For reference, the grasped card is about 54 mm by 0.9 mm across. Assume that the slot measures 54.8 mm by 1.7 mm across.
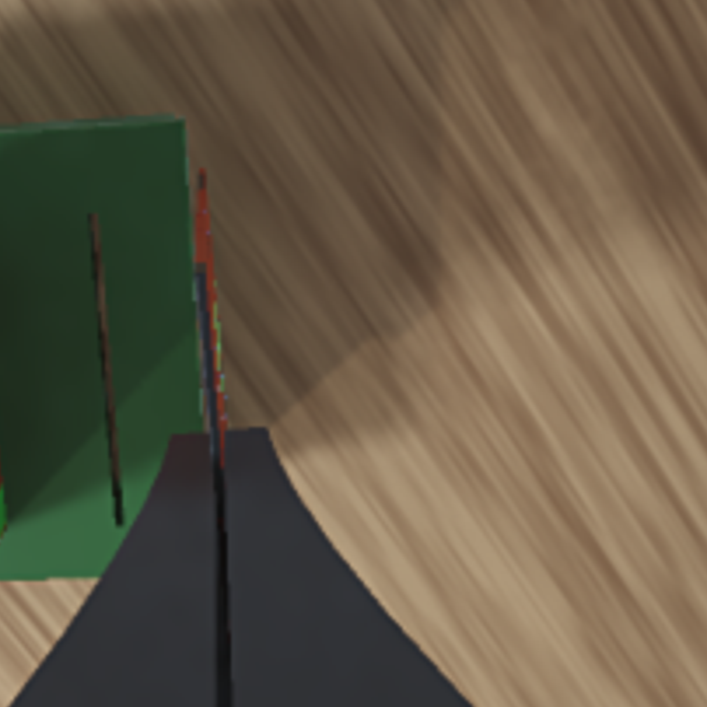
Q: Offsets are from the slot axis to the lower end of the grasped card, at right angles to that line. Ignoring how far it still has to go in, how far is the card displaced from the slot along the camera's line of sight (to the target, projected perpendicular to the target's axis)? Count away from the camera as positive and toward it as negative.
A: -14.5 mm
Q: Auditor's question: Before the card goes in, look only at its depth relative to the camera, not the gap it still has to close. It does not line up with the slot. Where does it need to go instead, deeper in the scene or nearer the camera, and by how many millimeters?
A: Deeper in the scene, 14.5 mm
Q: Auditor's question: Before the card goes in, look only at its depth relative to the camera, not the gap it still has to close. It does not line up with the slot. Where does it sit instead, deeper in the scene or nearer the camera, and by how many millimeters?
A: Nearer the camera, 14.5 mm
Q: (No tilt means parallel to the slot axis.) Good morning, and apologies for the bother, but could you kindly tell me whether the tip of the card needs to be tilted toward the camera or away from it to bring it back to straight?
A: Toward
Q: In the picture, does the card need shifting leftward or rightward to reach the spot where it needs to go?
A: It needs shifting leftward.
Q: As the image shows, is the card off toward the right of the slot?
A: Yes
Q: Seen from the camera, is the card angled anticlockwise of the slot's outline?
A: Yes
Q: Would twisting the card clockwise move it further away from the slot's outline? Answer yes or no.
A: No
